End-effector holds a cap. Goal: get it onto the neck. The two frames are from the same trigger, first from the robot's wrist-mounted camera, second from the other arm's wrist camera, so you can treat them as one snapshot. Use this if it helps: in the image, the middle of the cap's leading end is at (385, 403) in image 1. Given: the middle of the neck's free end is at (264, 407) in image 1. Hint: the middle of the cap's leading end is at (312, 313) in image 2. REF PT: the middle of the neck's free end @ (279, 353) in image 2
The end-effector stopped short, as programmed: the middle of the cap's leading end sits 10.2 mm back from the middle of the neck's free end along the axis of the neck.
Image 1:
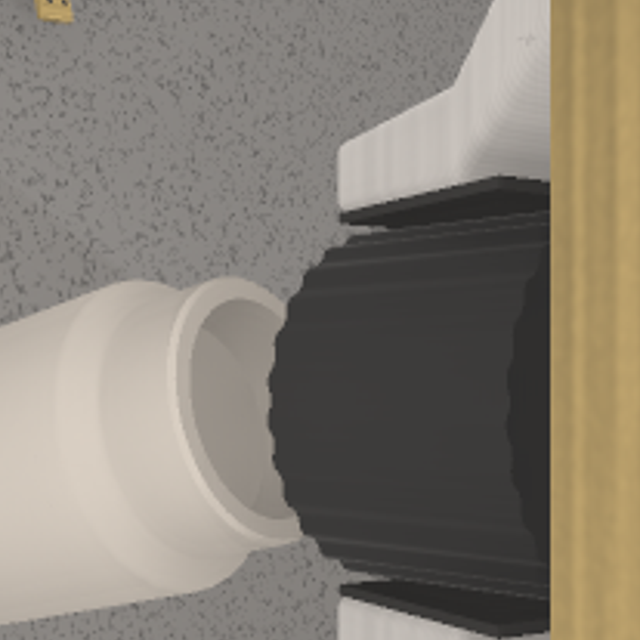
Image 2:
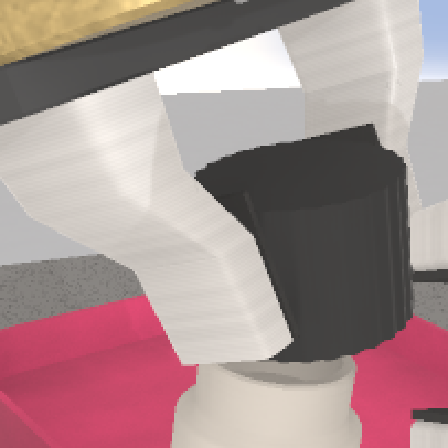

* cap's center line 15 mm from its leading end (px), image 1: (514, 404)
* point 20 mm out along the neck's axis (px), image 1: (436, 360)
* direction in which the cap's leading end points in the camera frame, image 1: [-0.73, 0.00, 0.68]
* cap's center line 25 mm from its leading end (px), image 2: (298, 172)
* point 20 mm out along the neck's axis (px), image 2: (295, 245)
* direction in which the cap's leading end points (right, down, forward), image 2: [0.07, 0.88, 0.46]
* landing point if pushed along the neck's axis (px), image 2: (304, 367)
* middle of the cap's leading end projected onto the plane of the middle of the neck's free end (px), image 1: (304, 424)
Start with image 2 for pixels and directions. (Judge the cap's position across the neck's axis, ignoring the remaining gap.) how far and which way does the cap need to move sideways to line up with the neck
4.7 mm left
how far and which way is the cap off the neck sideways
4.7 mm right
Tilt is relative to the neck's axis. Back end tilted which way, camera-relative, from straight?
Toward the camera.
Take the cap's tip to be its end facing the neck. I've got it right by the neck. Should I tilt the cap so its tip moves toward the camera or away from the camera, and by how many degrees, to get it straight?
Tip toward the camera, 7°
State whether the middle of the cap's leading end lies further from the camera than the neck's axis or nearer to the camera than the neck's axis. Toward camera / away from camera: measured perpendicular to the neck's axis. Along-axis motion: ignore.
nearer
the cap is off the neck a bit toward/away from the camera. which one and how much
toward, 5.0 mm
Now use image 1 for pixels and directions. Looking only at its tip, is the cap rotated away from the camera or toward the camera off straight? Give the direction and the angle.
Away from the camera, 10°
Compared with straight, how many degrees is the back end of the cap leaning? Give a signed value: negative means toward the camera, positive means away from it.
-10°
